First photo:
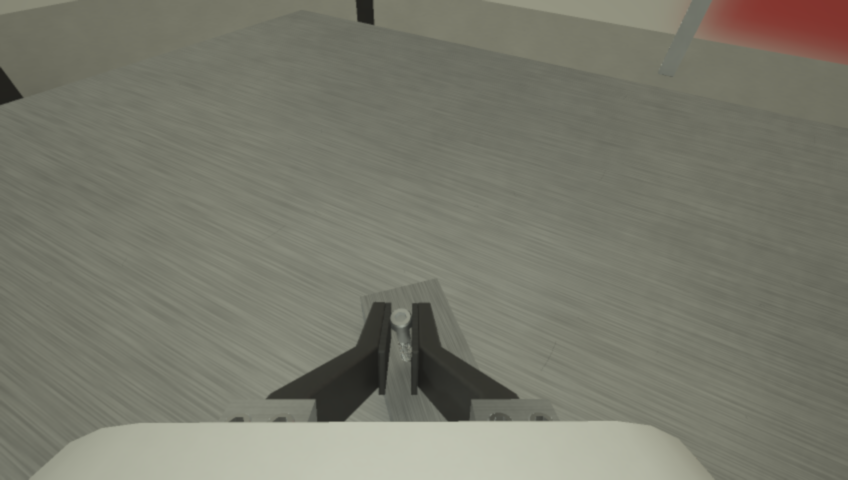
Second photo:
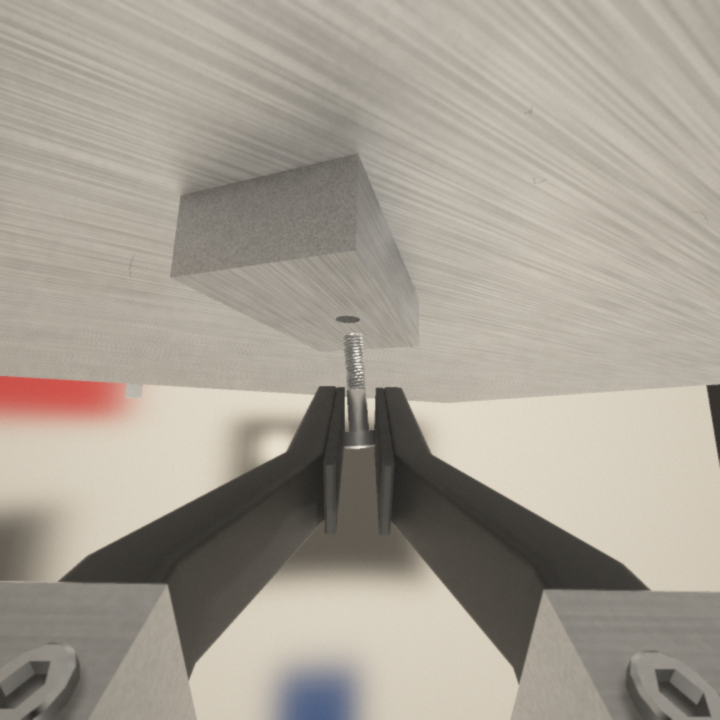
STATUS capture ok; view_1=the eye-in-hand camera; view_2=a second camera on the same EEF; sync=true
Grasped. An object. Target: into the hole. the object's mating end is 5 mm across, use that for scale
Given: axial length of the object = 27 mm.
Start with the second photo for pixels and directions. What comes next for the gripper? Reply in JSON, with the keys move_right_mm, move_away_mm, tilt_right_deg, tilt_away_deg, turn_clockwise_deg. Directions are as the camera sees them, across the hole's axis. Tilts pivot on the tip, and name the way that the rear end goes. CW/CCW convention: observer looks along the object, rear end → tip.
{"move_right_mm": -1.3, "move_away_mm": 3.5, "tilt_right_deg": -5, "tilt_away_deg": 0, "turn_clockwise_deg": 0}
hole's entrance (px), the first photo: x=410, y=354
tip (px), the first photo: x=407, y=355
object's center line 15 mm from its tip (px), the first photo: x=403, y=335
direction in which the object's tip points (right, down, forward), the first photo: [0.04, 0.70, 0.72]
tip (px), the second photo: x=352, y=335
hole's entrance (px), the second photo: x=347, y=319
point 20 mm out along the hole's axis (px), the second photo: x=345, y=395
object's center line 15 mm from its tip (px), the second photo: x=356, y=394
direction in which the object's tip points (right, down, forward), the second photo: [-0.07, -0.98, 0.18]
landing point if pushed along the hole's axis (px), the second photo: x=353, y=315
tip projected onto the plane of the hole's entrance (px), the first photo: x=407, y=362
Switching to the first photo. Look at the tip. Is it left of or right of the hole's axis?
left
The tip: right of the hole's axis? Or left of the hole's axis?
left
